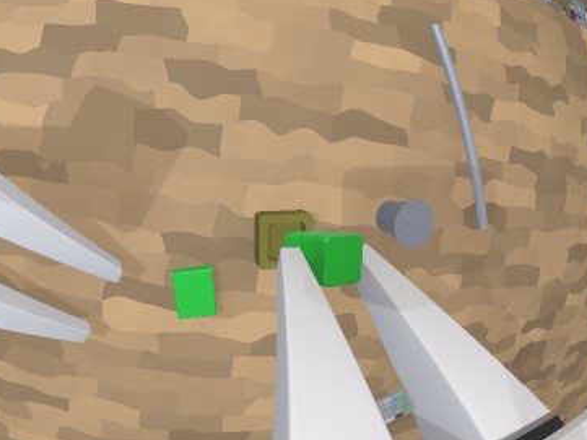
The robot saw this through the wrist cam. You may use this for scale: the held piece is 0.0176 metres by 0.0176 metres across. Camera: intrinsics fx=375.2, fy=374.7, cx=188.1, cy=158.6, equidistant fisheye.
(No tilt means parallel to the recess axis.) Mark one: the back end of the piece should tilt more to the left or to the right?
left

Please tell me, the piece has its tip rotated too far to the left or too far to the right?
Too far to the left.

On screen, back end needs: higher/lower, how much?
Lower, 6.9°

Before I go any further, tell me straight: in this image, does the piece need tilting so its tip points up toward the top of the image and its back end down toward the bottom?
Yes
